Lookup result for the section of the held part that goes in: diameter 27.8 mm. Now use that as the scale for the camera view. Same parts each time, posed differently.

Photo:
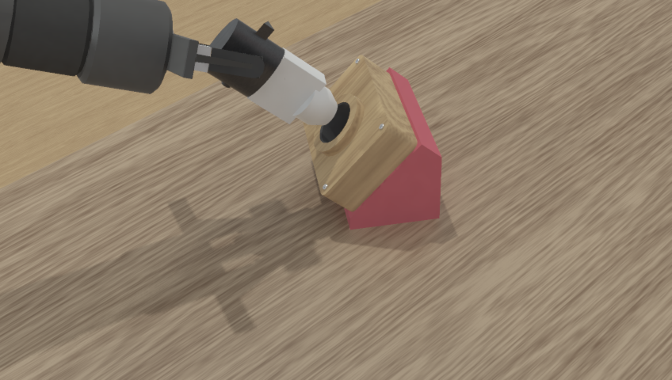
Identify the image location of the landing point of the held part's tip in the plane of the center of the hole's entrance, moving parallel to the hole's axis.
(336, 118)

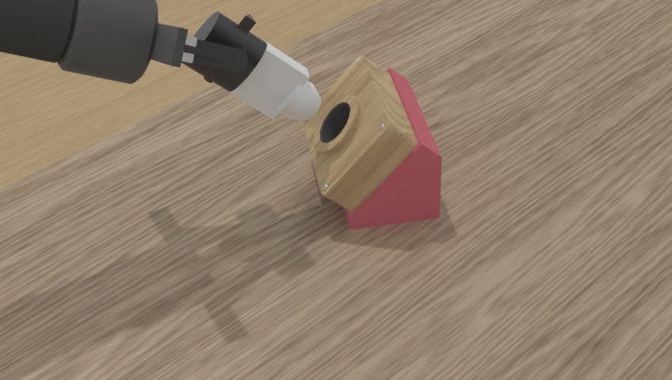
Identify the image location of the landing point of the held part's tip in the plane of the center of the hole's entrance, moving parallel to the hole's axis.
(334, 122)
